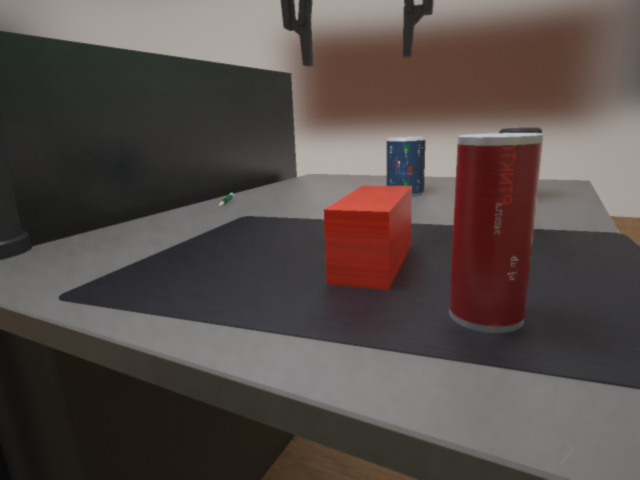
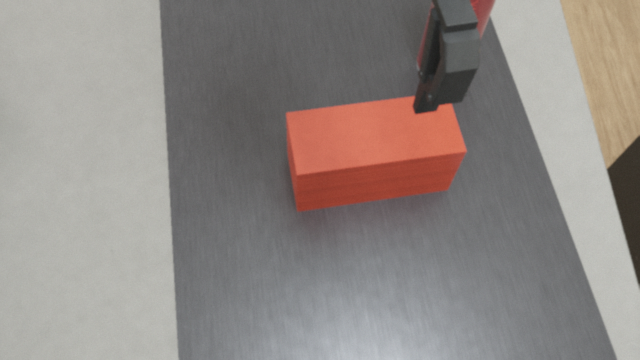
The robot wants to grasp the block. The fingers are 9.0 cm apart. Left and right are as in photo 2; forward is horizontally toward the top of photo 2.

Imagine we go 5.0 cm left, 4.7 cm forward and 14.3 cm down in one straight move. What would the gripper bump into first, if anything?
The block
